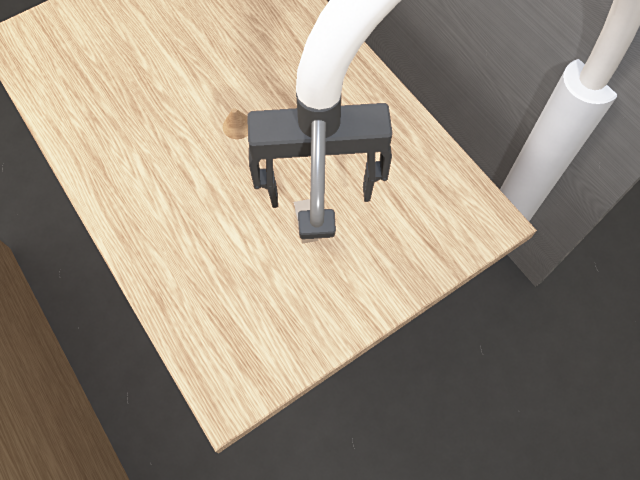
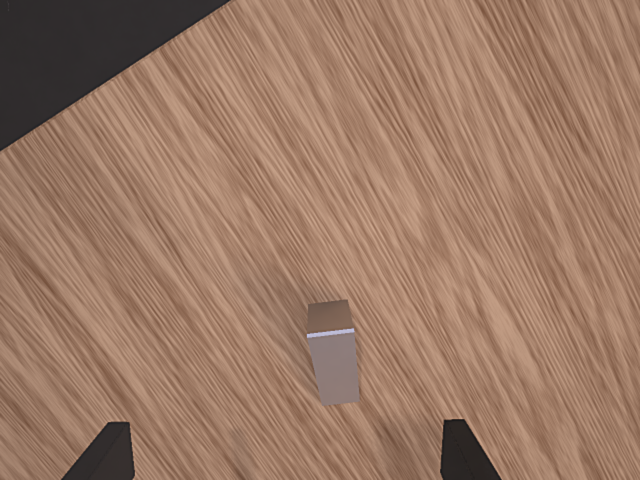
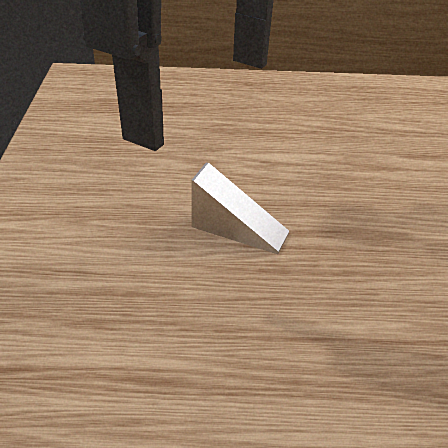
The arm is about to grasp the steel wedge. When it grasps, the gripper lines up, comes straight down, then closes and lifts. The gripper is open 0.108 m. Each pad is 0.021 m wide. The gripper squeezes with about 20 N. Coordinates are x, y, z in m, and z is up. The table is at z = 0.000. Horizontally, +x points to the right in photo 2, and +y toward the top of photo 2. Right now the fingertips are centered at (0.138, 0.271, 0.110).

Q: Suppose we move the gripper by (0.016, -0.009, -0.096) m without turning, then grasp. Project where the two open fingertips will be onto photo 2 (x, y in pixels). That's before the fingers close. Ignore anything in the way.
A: (232, 346) and (420, 345)

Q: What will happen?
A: It's held firmly, and lifts cleanly.

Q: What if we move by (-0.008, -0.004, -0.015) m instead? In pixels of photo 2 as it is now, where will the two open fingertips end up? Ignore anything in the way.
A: (129, 432) and (410, 430)

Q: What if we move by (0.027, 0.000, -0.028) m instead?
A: (228, 400) and (487, 399)

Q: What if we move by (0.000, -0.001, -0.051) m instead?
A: (178, 375) and (410, 374)
